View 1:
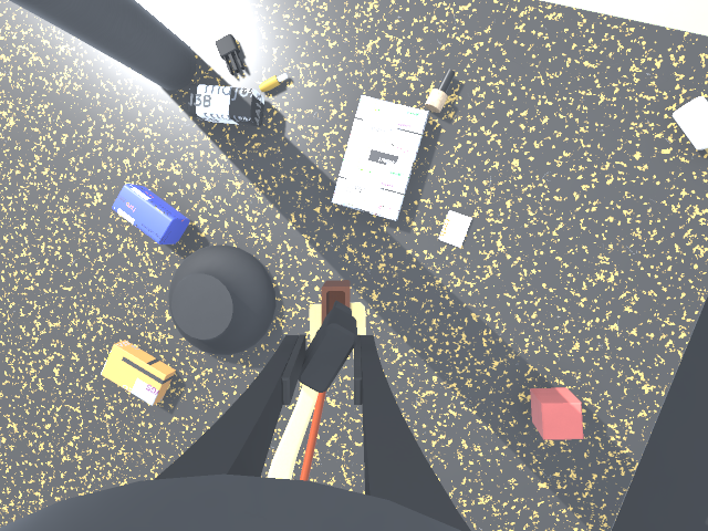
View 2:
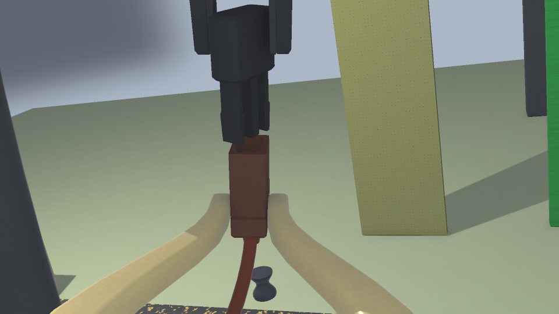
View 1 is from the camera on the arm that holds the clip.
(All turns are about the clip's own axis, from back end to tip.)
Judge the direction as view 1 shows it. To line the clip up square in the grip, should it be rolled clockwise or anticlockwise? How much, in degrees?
Anticlockwise, 31 deg
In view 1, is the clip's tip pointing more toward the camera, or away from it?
Away
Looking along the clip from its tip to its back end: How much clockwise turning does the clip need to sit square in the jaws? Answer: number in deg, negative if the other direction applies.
31
